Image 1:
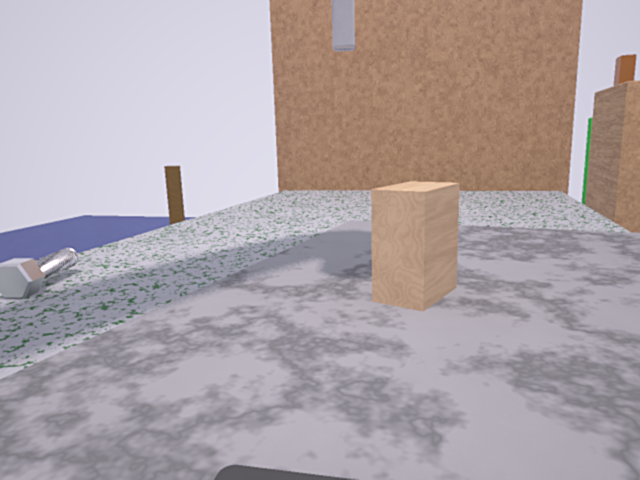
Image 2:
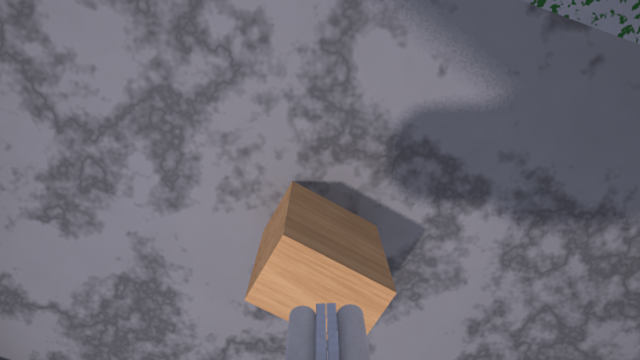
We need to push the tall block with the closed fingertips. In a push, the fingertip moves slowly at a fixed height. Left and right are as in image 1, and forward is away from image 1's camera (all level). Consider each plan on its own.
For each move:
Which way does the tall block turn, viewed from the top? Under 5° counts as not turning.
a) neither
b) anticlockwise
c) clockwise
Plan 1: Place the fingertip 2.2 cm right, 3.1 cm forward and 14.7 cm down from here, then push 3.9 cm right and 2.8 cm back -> c
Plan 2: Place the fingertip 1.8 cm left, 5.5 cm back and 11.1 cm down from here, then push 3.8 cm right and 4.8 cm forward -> c
